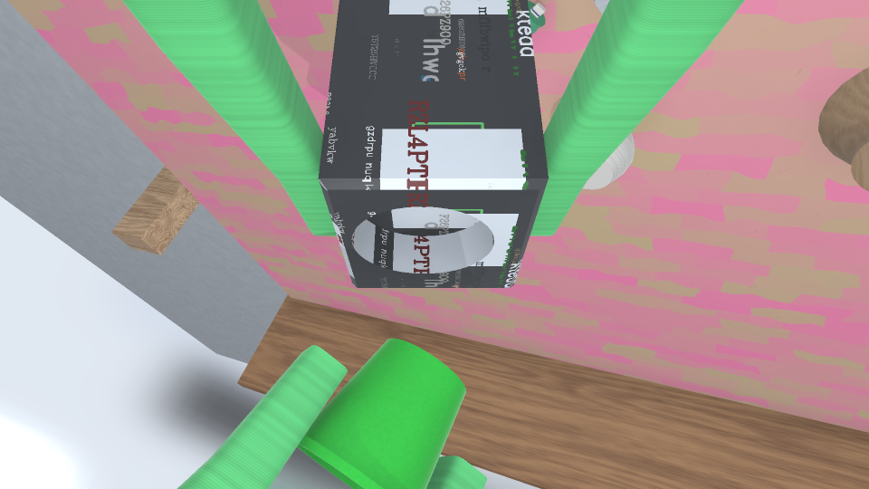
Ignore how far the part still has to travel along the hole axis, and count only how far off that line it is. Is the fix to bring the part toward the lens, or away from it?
Toward the lens, 6.6 mm.

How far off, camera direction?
6.6 mm too far from the camera.

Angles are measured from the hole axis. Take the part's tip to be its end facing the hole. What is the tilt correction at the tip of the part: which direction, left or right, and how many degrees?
Left, 31.8°

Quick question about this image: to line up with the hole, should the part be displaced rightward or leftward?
It should be displaced leftward.

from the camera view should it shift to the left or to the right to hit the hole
to the left

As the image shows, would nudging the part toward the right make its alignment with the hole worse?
Yes

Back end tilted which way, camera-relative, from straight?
Toward the camera.

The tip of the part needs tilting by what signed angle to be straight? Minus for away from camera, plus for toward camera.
+2.9°
